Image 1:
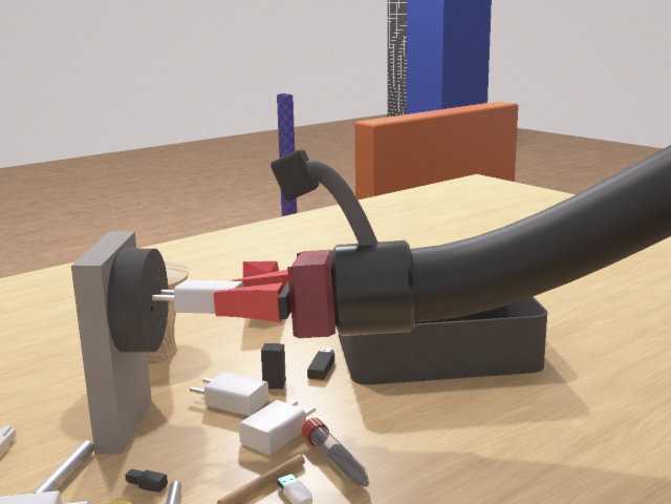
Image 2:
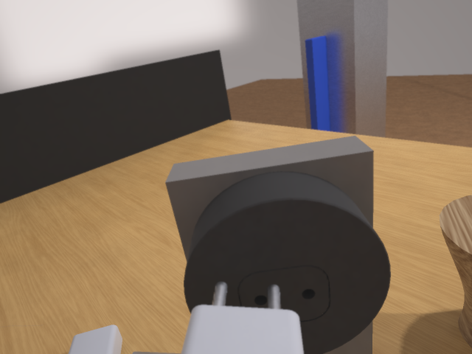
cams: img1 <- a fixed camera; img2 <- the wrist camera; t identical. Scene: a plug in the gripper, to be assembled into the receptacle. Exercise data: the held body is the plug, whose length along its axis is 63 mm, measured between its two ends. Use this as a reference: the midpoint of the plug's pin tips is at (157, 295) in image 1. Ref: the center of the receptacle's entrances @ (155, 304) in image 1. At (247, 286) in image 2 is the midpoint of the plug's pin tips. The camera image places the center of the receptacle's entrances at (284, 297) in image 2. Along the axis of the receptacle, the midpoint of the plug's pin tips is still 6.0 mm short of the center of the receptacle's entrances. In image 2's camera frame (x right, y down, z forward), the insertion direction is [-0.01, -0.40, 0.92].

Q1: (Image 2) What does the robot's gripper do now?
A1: Swing the plug's rear end 5° right, pivoting on its tip. Twist it 9° counterclockwise, as seen from its rear end. Move the plug 1.36 cm right and 1.27 cm farther from the camera. Then push it straight in.

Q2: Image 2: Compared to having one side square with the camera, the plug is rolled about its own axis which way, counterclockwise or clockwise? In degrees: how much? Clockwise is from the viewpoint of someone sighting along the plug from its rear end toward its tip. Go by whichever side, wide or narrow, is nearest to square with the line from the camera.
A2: counterclockwise, 2°
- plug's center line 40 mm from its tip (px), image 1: (208, 296)
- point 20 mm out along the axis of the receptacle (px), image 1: (180, 304)
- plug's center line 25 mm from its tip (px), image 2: (243, 346)
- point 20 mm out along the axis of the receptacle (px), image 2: (293, 340)
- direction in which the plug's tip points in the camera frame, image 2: [0.08, -0.41, 0.91]
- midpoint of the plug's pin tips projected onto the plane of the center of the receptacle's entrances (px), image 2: (246, 275)
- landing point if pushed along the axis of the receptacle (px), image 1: (149, 295)

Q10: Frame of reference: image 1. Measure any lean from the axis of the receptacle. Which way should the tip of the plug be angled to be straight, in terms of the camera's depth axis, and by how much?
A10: Toward the camera, 5°

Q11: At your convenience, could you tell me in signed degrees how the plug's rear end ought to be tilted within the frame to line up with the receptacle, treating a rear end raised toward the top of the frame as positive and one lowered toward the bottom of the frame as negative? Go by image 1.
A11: +2°

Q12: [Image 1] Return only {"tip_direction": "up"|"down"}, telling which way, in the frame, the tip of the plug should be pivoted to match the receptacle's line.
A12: {"tip_direction": "down"}
